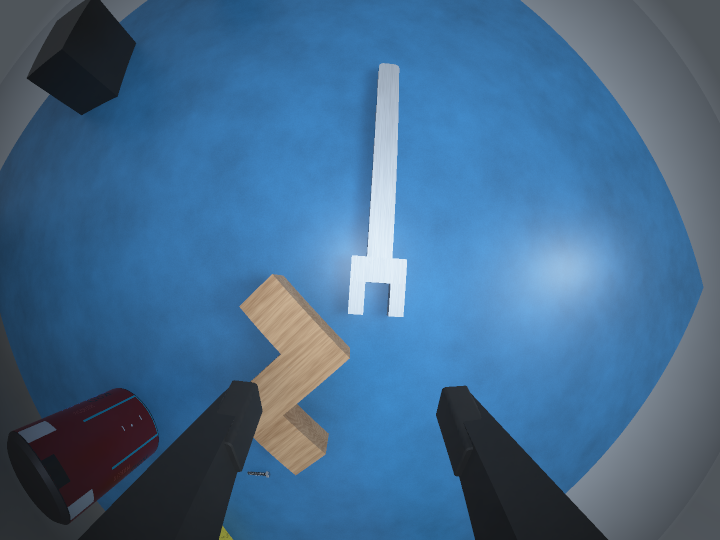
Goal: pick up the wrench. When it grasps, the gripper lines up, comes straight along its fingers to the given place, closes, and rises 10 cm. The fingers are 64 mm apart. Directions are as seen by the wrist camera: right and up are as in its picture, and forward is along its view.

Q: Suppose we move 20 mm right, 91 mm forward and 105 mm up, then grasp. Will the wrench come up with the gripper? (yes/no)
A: yes

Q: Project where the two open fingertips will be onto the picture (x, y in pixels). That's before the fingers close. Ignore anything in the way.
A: (335, 179) and (432, 184)
